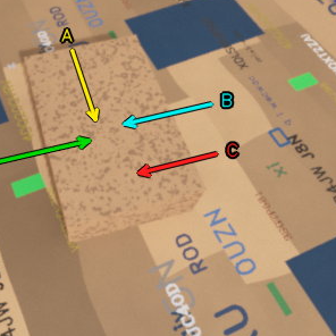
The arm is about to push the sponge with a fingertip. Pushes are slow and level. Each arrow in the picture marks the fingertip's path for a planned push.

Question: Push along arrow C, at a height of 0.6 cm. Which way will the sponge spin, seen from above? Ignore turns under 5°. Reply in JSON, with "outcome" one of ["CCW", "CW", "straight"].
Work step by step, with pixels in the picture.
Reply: The push goes from (216, 154) to (139, 173).
In the picture, it goes mostly left.
The center of mass is at (104, 131). Projected to the push's height, it's at (104, 138).
The push's line passes below the center of mass.
Pushing left, below the center of mass, turns it clockwise.
Answer: {"outcome": "CW"}
